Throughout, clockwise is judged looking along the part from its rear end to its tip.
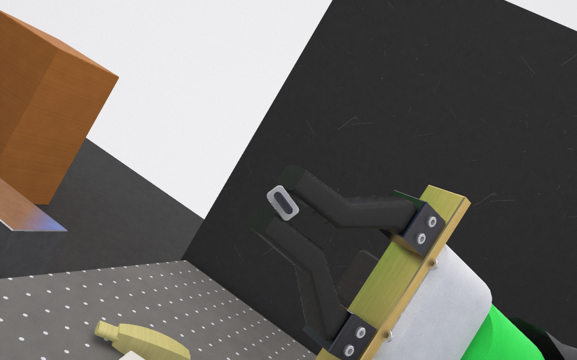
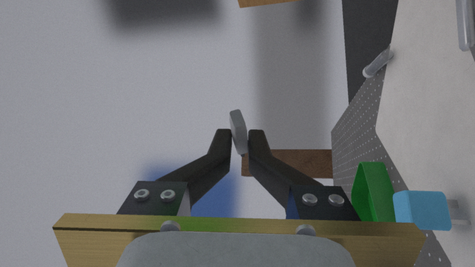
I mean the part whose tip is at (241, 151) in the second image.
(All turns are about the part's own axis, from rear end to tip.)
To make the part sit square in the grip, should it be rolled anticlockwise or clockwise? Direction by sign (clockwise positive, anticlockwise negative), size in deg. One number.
19
